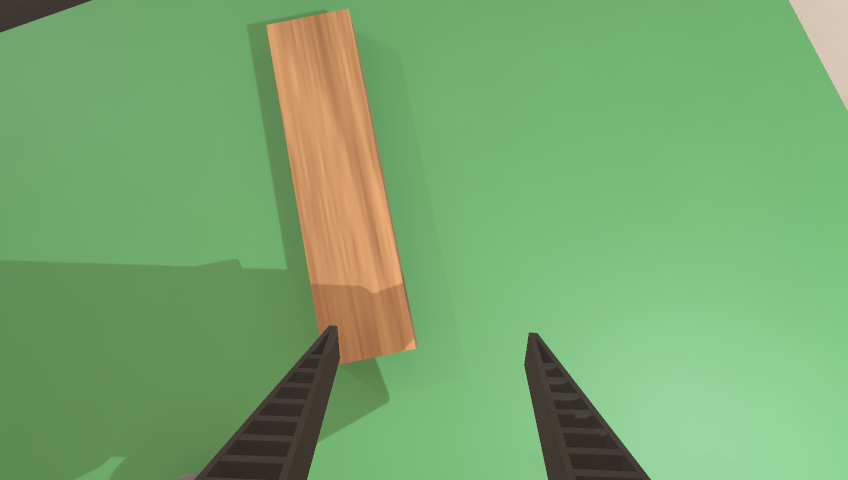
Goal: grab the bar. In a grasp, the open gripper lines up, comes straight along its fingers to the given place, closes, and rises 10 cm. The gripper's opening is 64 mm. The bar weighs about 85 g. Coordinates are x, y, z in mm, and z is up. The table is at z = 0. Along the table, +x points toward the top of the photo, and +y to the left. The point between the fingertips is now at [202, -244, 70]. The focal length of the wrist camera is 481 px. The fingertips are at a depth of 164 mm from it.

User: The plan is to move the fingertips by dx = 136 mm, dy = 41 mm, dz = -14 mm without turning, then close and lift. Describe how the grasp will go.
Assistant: The fingers miss it, and close on air.

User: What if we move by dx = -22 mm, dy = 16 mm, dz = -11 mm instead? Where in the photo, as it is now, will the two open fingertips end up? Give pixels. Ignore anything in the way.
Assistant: [298, 402] and [476, 409]

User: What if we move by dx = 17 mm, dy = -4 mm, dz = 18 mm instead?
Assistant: [341, 291] and [548, 298]

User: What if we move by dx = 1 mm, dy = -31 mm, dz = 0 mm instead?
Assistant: [428, 338] and [617, 344]

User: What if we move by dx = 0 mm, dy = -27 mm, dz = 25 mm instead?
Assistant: [413, 348] and [636, 356]
